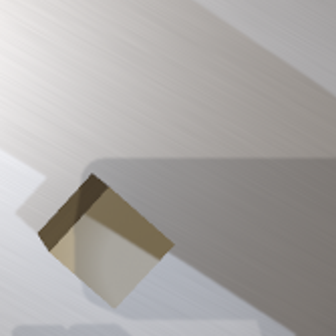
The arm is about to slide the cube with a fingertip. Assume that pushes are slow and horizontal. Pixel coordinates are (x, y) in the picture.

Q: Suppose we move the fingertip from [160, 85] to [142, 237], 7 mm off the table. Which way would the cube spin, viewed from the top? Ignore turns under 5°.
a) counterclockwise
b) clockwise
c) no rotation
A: b
